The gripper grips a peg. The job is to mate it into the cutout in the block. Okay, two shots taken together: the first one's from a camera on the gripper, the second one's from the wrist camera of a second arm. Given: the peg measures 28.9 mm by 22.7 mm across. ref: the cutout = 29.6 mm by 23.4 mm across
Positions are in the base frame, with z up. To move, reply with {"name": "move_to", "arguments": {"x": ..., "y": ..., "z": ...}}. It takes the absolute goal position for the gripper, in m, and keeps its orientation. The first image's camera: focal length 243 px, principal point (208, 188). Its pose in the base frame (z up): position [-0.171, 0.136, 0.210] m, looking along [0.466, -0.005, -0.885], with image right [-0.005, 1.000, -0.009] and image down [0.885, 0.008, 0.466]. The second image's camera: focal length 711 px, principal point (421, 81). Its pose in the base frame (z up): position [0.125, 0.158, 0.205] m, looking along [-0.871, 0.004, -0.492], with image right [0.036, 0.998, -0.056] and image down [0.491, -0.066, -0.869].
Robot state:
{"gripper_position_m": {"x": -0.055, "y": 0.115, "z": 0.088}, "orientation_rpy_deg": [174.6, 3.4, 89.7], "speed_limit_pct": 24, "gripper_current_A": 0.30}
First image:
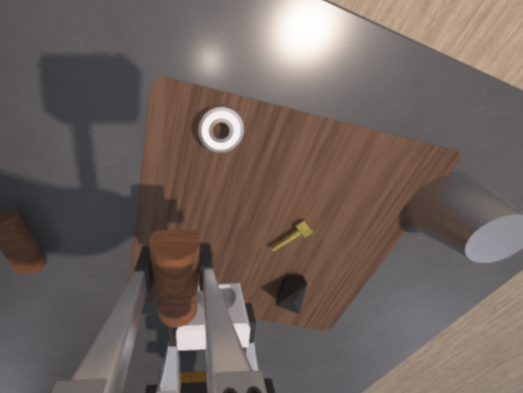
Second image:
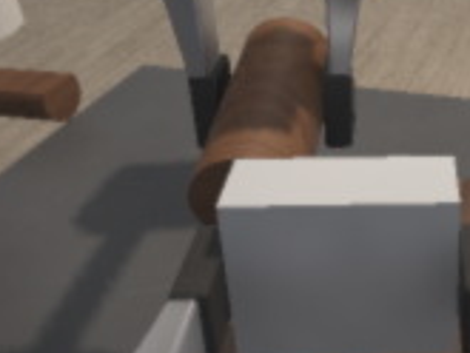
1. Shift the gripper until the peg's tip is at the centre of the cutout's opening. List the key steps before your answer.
Now at {"x": -0.055, "y": 0.115, "z": 0.088}
Move by {"x": 0.004, "y": 0.028, "z": -0.014}
x: -0.055 + 0.004 = -0.051
y: 0.115 + 0.028 = 0.143
z: 0.088 - 0.014 = 0.074
Answer: {"name": "move_to", "arguments": {"x": -0.051, "y": 0.143, "z": 0.074}}

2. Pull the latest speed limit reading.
24%
